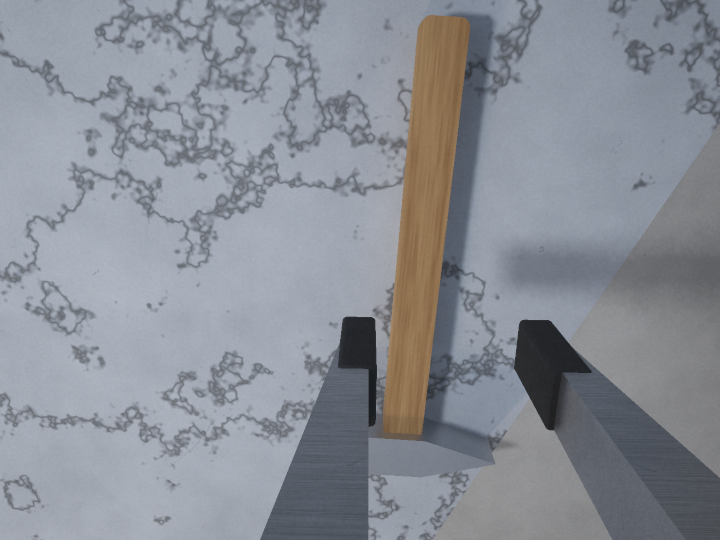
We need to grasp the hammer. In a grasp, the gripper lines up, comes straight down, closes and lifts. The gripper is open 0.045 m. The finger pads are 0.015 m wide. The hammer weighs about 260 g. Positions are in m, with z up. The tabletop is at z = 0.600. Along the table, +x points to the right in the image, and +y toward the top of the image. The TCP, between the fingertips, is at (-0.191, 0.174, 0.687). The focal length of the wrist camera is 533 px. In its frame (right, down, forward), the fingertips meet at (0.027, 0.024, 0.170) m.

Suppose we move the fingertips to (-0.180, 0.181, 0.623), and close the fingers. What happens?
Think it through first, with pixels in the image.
Open fingertips: (400, 264) and (505, 266)
Their height above the table: 0.023 m
Way in: clear.
Between the pads: nothing. They close 0.007 m short of it.
Answer: The fingers miss it, and close on air.
